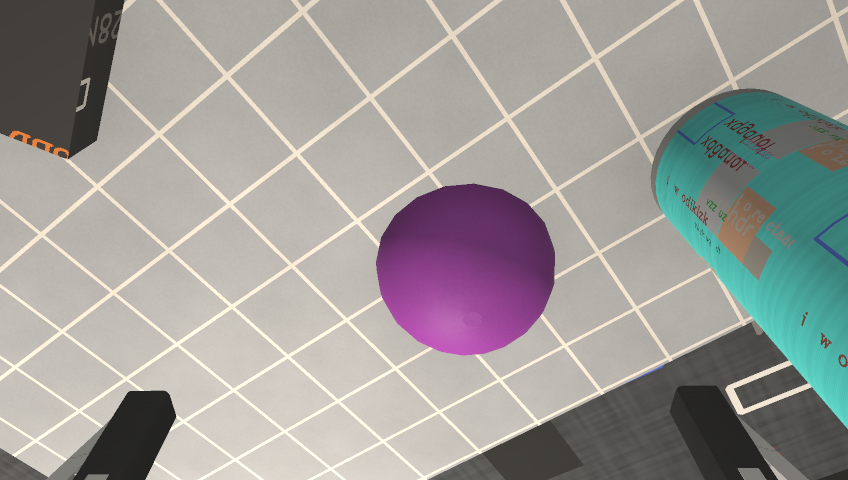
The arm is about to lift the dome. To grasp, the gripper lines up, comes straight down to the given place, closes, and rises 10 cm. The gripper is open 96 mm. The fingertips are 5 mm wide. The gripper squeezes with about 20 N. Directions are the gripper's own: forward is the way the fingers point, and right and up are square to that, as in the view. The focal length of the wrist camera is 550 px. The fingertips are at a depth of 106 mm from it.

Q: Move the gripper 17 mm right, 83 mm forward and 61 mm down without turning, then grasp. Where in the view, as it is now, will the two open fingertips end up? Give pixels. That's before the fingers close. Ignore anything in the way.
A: (340, 355) and (594, 352)

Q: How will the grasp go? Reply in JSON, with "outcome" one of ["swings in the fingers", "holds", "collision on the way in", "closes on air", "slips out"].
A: {"outcome": "slips out"}

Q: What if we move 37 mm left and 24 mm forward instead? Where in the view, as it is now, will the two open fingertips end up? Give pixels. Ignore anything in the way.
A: (53, 328) and (471, 324)

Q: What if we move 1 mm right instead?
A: (176, 403) and (674, 398)
